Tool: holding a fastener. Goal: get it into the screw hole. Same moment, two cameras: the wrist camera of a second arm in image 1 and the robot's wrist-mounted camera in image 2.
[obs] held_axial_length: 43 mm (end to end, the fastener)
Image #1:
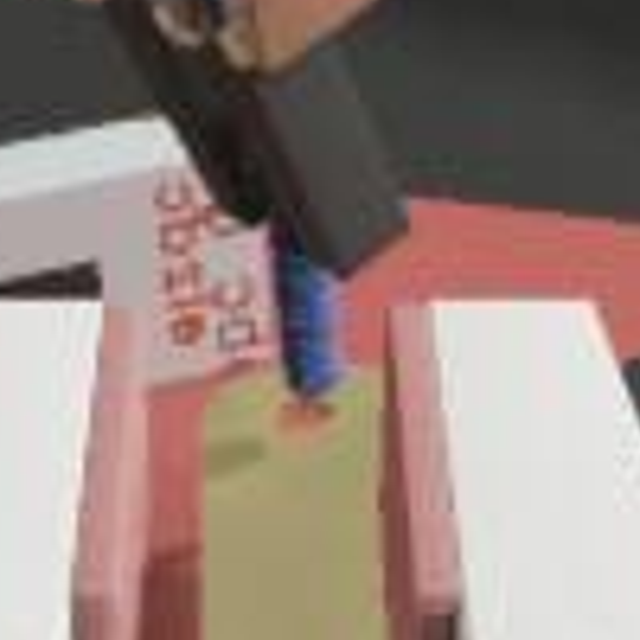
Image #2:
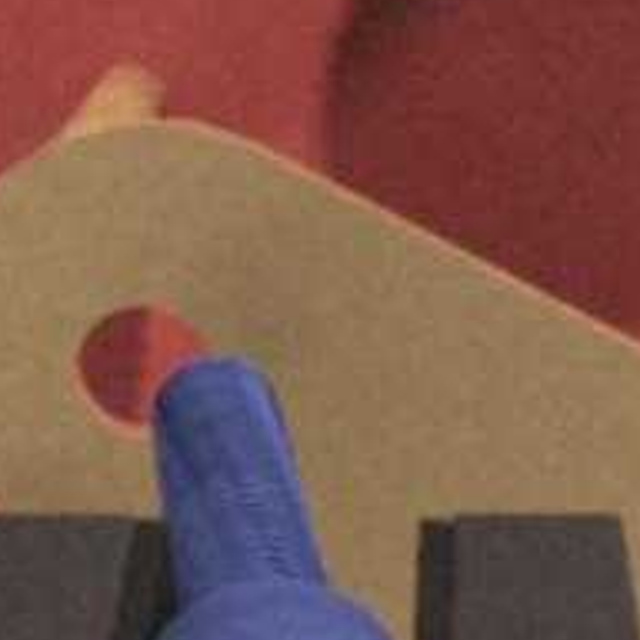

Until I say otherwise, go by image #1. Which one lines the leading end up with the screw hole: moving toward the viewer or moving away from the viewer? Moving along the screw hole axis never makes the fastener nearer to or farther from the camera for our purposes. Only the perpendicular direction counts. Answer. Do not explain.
away
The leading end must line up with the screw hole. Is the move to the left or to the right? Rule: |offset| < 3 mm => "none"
none
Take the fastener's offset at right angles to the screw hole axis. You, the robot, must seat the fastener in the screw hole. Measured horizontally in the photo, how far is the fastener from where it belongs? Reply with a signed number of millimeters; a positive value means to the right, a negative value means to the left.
+2.0 mm
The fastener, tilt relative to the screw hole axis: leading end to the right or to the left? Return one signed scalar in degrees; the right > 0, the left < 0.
1
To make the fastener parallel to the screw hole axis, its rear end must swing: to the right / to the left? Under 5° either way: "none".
none
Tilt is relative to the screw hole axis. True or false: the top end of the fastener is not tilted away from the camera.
True
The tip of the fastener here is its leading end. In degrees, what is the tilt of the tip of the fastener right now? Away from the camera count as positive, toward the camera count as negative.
+9°
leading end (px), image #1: (313, 380)
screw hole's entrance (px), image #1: (300, 413)
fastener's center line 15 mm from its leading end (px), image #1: (305, 290)
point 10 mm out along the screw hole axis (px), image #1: (295, 350)
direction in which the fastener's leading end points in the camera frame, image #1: [0.08, 0.83, 0.55]
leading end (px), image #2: (214, 413)
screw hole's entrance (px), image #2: (143, 373)
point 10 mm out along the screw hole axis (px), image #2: (128, 419)
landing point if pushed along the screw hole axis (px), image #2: (221, 378)
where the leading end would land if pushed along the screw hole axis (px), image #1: (317, 429)
